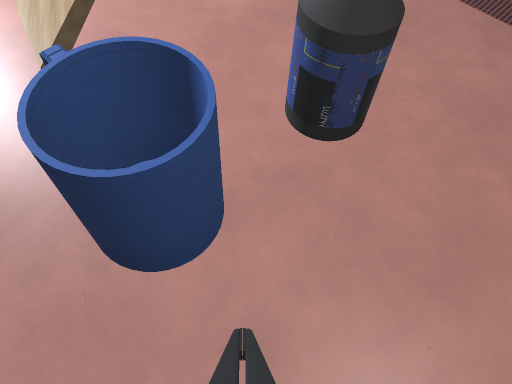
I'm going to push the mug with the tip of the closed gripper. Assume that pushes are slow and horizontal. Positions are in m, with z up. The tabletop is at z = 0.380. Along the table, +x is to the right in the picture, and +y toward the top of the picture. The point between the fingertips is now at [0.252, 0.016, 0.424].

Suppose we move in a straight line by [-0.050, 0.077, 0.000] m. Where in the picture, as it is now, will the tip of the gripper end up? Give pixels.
[156, 189]

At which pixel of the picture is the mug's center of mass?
[139, 166]

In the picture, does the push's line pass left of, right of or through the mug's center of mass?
Through it

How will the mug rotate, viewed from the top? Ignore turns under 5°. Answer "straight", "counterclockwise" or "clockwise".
straight
